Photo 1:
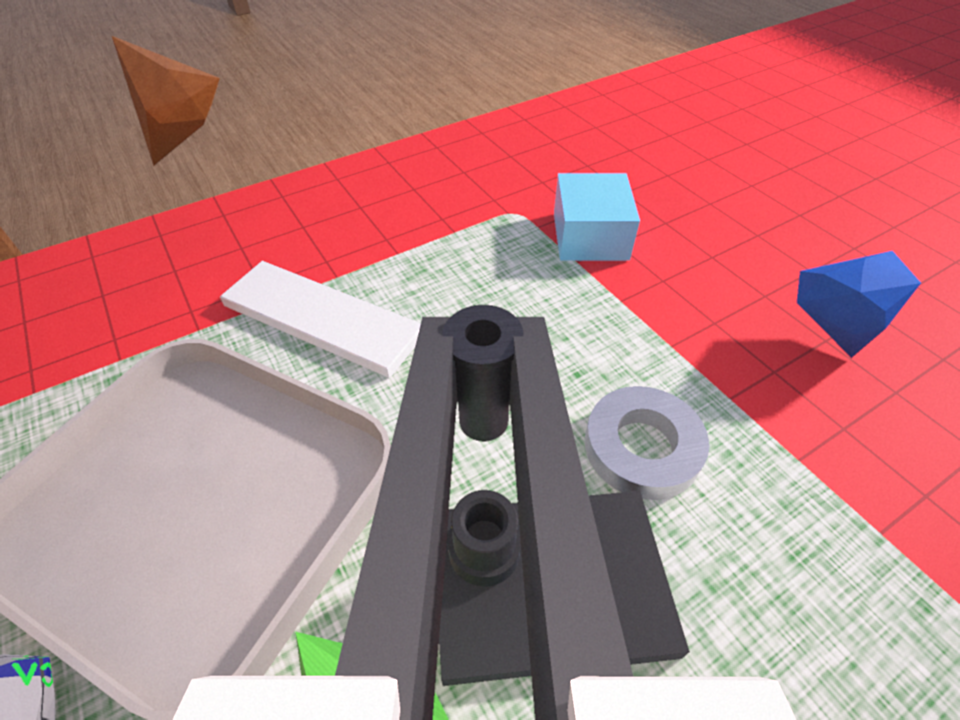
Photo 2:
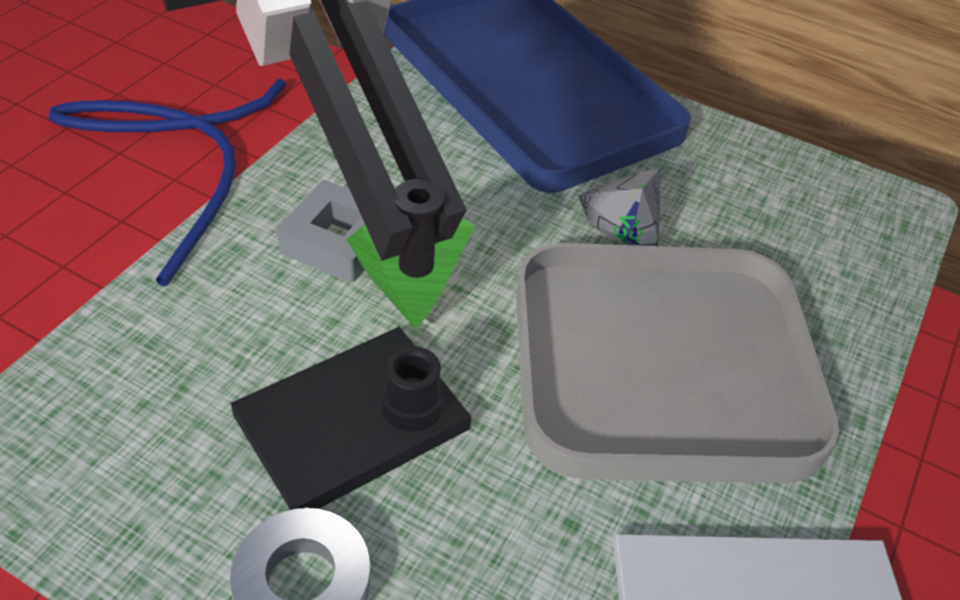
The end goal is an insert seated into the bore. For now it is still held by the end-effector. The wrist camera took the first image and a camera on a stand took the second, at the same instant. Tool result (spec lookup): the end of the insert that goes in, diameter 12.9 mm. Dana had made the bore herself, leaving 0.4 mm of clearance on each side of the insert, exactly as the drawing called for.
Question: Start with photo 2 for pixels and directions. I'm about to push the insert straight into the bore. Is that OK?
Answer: Yes. It's lined up and straight, so guide it straight in.
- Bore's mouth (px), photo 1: (484, 519)
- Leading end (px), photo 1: (483, 420)
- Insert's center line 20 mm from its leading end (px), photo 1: (483, 371)
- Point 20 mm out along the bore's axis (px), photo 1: (484, 491)
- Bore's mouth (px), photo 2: (413, 366)
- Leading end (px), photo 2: (416, 265)
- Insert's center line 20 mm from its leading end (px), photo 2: (417, 224)
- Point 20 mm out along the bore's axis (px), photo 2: (414, 335)
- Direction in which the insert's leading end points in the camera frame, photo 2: [-0.07, 0.67, 0.74]
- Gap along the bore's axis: 59.2 mm
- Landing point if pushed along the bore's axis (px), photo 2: (413, 366)
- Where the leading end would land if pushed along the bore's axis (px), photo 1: (483, 519)
